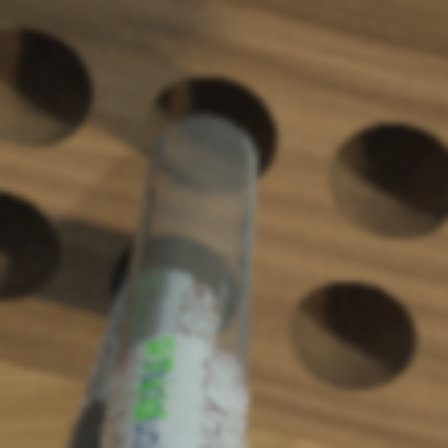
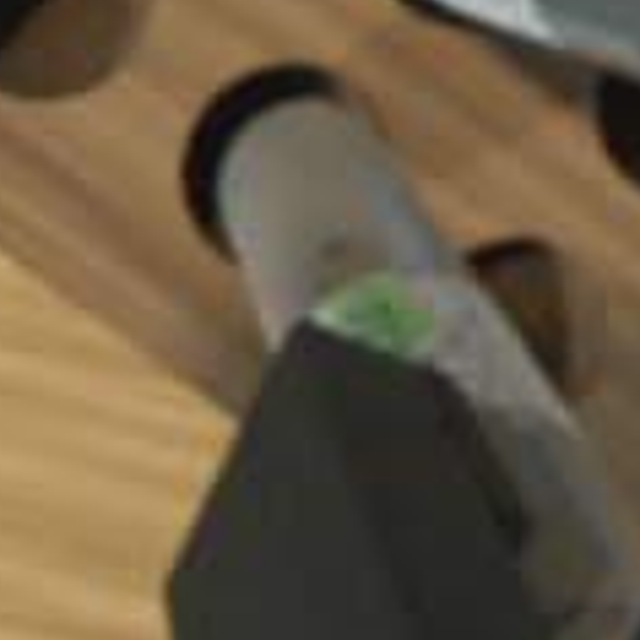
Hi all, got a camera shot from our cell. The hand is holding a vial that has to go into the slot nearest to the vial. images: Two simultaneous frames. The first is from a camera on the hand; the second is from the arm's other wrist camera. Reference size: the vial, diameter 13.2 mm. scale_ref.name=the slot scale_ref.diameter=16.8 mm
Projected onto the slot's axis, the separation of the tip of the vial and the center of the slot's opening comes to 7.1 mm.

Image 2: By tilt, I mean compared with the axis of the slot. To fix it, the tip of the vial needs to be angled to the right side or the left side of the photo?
It needs to be angled to the left side.

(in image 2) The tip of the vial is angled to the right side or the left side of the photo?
It is angled to the right side.

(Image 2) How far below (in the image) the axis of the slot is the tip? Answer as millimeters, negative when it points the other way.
0.0

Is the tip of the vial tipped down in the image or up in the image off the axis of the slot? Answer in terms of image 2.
up

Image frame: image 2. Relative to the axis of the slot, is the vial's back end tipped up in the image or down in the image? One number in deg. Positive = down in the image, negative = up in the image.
2

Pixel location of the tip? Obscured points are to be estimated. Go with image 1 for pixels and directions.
[203, 162]

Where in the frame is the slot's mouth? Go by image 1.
[211, 134]

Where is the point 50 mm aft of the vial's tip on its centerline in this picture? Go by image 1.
[181, 373]

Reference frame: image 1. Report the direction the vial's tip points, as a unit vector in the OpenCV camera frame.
[-0.01, -0.31, 0.95]

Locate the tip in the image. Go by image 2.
[306, 186]

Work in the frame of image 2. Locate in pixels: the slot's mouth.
[285, 170]

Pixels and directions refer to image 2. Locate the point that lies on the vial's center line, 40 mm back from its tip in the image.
[373, 319]

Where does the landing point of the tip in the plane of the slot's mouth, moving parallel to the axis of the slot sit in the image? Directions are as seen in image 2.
[284, 170]

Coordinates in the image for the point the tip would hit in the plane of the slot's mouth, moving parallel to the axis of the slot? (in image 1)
[212, 135]

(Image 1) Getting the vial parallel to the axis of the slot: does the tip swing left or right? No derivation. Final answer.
right

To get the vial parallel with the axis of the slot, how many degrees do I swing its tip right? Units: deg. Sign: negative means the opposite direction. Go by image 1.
5
